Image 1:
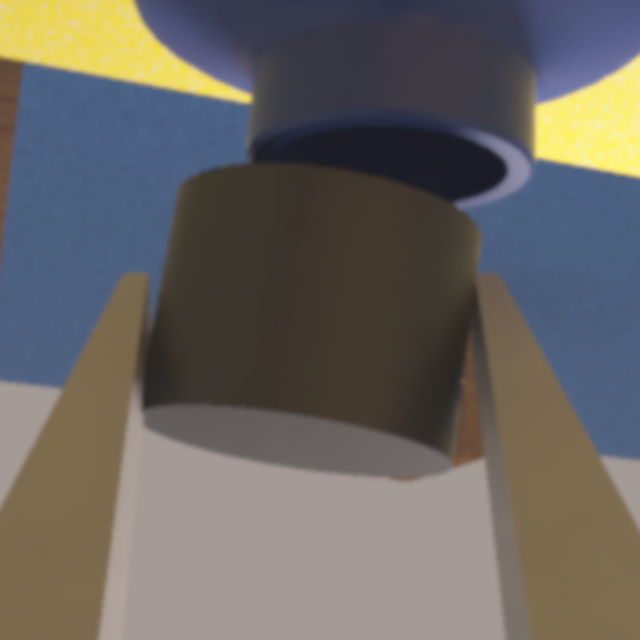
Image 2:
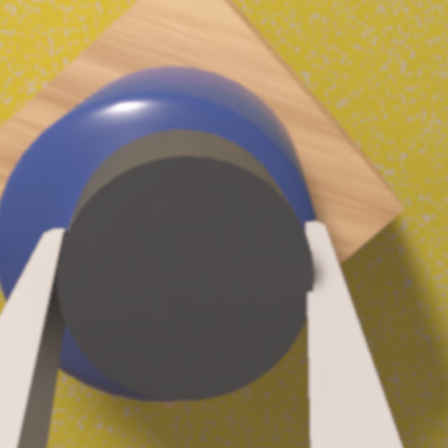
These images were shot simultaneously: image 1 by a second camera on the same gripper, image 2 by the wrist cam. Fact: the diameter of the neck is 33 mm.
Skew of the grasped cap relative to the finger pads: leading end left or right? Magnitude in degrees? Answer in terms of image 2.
9 degrees left
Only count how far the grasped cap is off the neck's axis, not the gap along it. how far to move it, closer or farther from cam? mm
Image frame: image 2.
farther, 10.6 mm
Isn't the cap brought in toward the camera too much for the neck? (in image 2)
Yes
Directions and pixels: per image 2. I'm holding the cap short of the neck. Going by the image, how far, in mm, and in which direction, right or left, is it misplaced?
3.3 mm, right
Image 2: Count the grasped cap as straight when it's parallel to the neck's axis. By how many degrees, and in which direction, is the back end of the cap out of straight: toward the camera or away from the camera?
2°, toward the camera
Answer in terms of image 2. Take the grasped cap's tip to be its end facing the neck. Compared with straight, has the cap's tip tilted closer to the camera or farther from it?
Farther from the camera.
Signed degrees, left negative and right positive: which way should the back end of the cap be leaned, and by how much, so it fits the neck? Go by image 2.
-5°
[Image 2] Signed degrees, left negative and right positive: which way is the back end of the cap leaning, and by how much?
+5°
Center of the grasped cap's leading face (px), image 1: (329, 217)
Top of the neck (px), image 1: (389, 169)
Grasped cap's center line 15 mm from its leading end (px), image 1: (310, 338)
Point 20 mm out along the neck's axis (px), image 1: (382, 339)
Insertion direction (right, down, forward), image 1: [0.06, -0.96, 0.28]
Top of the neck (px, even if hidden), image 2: (148, 283)
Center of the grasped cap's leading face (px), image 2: (182, 236)
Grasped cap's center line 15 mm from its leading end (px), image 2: (185, 259)
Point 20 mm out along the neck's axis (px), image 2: (136, 320)
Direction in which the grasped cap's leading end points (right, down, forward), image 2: [-0.16, -0.25, 0.96]
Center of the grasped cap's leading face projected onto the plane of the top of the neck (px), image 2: (183, 232)
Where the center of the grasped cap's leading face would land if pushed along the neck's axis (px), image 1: (330, 191)
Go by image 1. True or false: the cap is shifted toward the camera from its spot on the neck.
False
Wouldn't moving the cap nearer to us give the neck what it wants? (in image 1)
Yes
